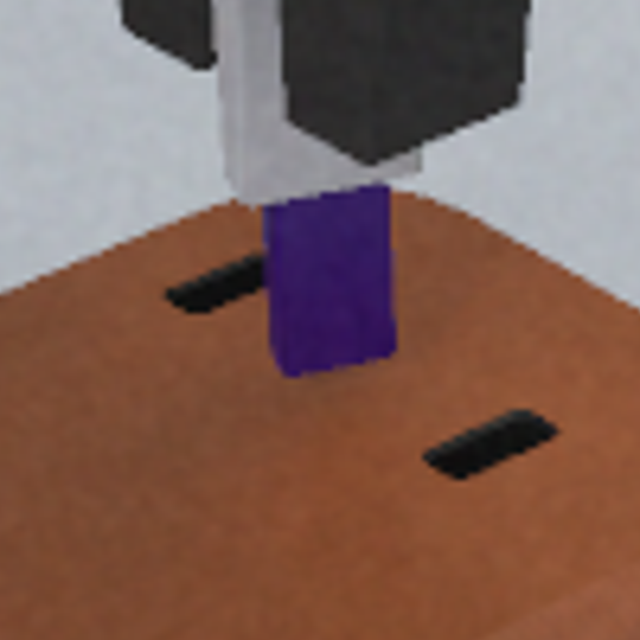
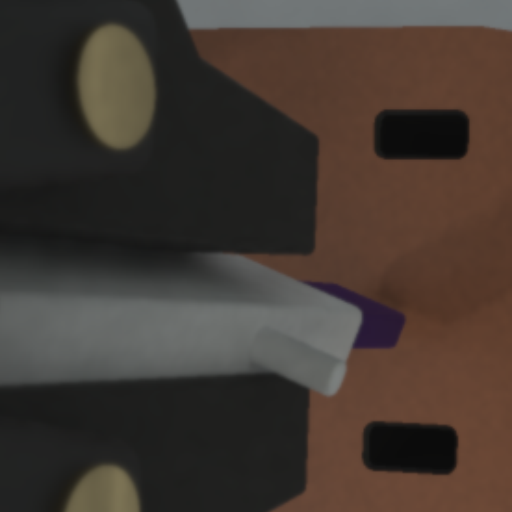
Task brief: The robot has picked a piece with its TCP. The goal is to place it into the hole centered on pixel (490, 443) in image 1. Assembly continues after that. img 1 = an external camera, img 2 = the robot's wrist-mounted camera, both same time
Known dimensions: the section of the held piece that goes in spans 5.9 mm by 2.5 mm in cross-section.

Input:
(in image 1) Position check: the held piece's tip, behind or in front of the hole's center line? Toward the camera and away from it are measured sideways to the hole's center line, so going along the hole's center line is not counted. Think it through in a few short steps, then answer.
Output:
Image 1: tip at (334, 356), hole at (490, 443)
Image 2: tip at (364, 315), hole at (409, 447)
Let g be the gap along the axis, d the offset away from image 1's camera, and s the offset to the right in image 1
s ≈ -7.3 mm
In image 1 it looks 4.5 mm out along the axis: 0.85 g + 0.53 d + 0.01 s = 4.5
In image 2 it looks 1.4 mm out along the axis: 0.41 g - 0.7 d - 0.58 s = 1.4
Solving: g = 2.1 mm, d = 5.3 mm
=> behind
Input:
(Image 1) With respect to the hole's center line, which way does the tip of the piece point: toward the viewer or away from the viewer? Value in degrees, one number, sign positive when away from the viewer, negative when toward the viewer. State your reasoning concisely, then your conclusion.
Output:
If it were straight, the piece would be seen about 59° from end-on
It's seen about 59° from end-on
Its rear end leans 59 - 59 = 0°
=> 0
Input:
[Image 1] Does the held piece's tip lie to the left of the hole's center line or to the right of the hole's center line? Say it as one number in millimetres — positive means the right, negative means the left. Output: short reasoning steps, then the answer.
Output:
Tip at (334, 356), hole at (490, 443)
Gap along the axis ≈ 2.1 mm
Pushed straight in, it lands at (336, 393)
Its miss has a component of 151.9 px to the left
Scale that way ≈ 20.67 px/mm
Offset = 151.9 / 20.67 = 7.3 mm
=> -7.3
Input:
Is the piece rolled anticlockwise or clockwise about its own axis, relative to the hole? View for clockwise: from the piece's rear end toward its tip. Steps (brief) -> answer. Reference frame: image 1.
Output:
Across its tip, its midline runs from (276, 368) to (391, 344)
Matched to the hole, that would run from (285, 377) to (381, 335)
So it's rolled about 20° clockwise
=> clockwise
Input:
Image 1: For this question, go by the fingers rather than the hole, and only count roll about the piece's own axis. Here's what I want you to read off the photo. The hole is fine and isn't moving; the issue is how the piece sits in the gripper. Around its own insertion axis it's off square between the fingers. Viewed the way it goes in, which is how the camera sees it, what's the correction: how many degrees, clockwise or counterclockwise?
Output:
20 degrees counterclockwise
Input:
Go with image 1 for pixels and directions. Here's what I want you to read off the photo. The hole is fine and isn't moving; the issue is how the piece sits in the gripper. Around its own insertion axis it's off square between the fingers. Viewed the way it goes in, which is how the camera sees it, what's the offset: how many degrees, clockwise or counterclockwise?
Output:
20 degrees clockwise
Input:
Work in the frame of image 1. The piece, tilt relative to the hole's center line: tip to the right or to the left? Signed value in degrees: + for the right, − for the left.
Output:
0
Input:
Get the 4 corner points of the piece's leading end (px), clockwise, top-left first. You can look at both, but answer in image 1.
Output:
(268, 356), (383, 332), (399, 356), (283, 380)
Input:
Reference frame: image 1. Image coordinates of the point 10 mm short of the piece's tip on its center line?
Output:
(324, 175)
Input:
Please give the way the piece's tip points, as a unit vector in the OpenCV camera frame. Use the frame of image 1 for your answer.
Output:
[0.03, 0.91, 0.42]
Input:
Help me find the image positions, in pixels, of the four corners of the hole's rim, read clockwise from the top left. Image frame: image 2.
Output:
(367, 425), (453, 430), (452, 470), (366, 465)
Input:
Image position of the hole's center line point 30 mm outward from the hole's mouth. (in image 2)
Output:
(136, 499)
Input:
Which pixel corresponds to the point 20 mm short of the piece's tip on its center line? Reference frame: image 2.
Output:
(191, 309)
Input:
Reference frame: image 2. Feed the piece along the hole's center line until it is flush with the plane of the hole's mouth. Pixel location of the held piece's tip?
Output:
(378, 316)
